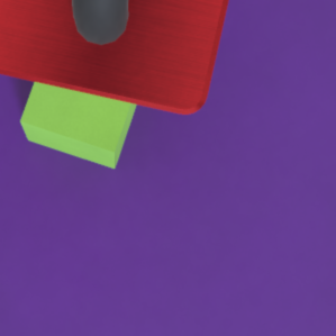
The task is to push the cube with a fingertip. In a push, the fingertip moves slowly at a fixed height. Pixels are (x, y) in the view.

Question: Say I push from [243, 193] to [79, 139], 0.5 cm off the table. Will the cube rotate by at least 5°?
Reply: Yes

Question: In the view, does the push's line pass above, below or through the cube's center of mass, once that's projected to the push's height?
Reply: Below it

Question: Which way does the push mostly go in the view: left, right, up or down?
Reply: left
